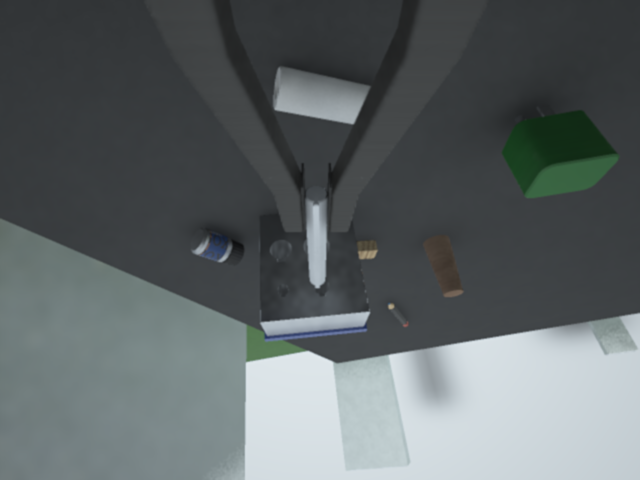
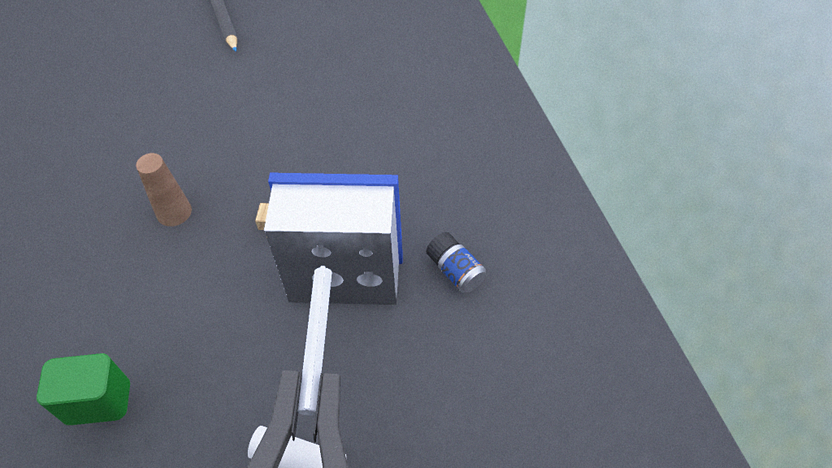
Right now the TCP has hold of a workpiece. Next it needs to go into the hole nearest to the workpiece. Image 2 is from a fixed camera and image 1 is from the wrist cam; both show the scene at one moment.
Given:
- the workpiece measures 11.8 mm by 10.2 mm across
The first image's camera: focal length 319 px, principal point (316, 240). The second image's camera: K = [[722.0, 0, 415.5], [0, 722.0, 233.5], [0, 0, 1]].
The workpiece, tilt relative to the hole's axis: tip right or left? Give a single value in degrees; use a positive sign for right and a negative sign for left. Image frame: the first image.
0
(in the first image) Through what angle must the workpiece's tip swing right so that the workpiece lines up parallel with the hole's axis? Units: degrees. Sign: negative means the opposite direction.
0
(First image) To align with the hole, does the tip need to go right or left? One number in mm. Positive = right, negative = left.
+3
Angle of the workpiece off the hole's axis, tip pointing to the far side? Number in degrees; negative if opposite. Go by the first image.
-2
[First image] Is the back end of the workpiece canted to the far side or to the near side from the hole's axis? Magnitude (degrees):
far side, 2 degrees
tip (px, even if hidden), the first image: (317, 278)
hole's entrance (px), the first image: (321, 286)
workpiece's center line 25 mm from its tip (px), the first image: (317, 260)
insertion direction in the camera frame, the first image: [0.00, 0.51, 0.86]
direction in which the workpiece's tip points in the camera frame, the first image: [0.01, 0.54, 0.84]
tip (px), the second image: (323, 271)
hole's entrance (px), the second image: (321, 252)
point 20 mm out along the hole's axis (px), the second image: (317, 280)
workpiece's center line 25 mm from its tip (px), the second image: (319, 309)
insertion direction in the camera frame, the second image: [0.04, -0.83, 0.56]
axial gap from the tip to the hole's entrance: 13 mm
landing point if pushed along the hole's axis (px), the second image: (325, 252)
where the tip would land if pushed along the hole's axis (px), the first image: (317, 286)
